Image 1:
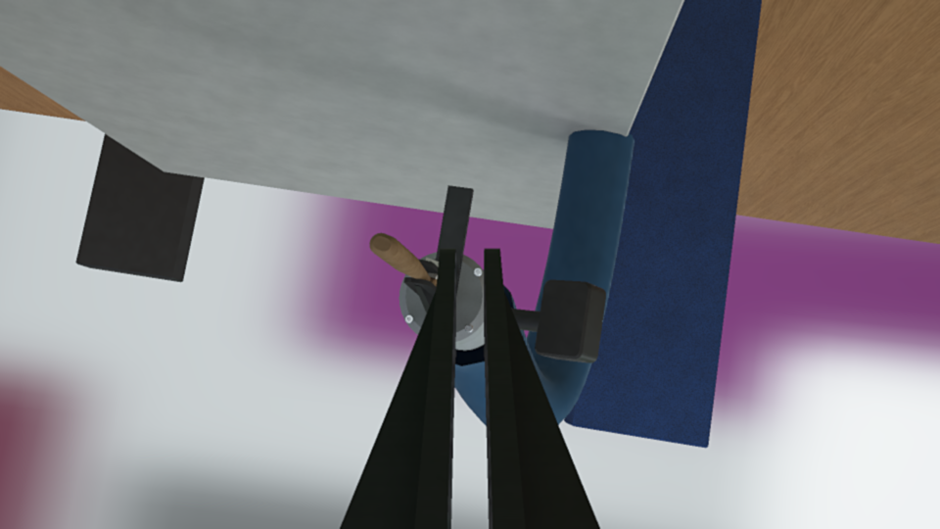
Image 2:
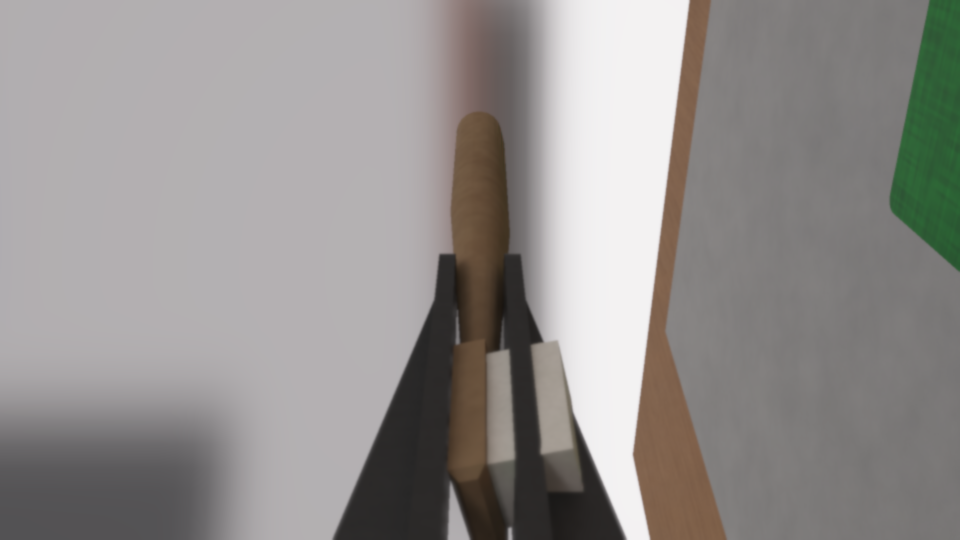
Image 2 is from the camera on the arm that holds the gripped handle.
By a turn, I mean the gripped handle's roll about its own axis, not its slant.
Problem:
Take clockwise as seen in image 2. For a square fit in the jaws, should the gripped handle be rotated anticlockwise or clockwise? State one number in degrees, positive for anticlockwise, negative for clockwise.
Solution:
-13
